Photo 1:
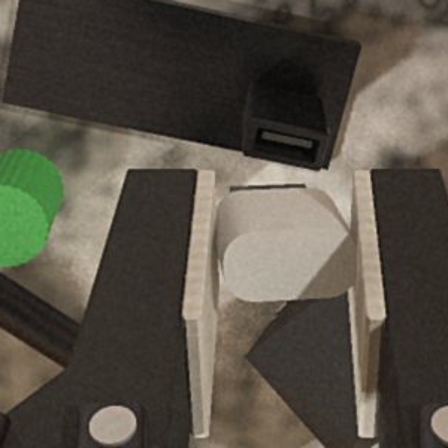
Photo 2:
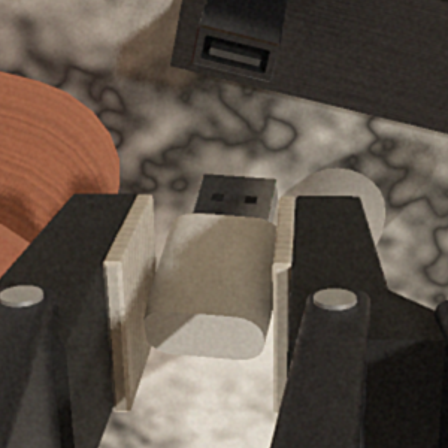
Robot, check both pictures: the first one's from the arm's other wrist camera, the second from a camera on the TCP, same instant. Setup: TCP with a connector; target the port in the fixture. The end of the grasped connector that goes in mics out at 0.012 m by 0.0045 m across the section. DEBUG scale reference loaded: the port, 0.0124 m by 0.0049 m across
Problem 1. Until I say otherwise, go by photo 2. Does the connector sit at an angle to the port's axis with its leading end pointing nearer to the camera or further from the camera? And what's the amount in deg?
10 deg nearer

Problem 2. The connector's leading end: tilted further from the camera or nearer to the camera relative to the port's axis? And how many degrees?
10 deg nearer

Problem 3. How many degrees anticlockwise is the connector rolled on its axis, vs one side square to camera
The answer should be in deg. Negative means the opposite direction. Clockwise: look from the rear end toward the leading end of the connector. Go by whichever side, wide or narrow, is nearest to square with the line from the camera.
14

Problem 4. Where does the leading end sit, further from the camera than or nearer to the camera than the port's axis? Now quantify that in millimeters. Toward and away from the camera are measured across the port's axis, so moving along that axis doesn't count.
5 mm further

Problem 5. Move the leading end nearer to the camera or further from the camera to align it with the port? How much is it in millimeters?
5 mm nearer

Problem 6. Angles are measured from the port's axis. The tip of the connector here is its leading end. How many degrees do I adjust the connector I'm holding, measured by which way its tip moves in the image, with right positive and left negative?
-2°

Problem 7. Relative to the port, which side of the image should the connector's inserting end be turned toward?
Left

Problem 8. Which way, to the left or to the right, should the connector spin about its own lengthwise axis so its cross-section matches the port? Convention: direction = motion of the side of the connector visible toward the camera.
Right

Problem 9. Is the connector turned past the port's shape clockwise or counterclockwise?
counterclockwise
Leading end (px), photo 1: (267, 198)
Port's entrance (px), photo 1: (286, 145)
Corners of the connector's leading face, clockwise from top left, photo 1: (228, 185), (305, 182), (305, 210), (229, 213)
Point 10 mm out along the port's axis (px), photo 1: (288, 165)
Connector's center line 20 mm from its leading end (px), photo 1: (281, 235)
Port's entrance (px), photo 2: (235, 54)
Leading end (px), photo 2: (240, 185)
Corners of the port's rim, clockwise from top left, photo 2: (205, 34), (270, 50), (265, 74), (200, 58)
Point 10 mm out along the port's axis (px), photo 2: (229, 78)
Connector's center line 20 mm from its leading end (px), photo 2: (219, 273)
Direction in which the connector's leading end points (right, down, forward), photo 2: [0.12, -0.72, 0.69]
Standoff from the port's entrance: 37 mm
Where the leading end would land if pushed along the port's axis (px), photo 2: (260, 82)
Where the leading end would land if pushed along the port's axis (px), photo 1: (262, 118)

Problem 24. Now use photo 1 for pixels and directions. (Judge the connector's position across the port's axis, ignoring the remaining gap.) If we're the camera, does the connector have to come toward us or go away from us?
away from us
